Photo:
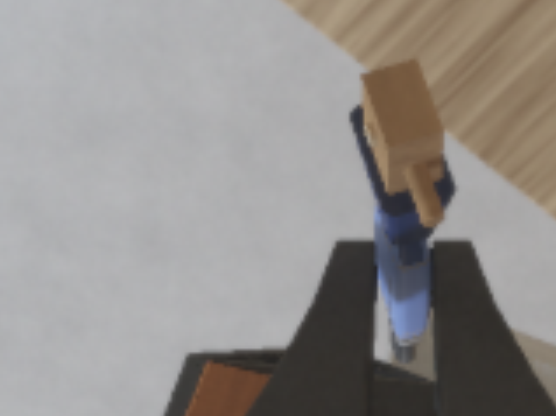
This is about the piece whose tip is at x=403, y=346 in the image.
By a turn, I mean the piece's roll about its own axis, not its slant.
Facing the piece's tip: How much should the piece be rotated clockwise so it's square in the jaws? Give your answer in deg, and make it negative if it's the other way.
-18
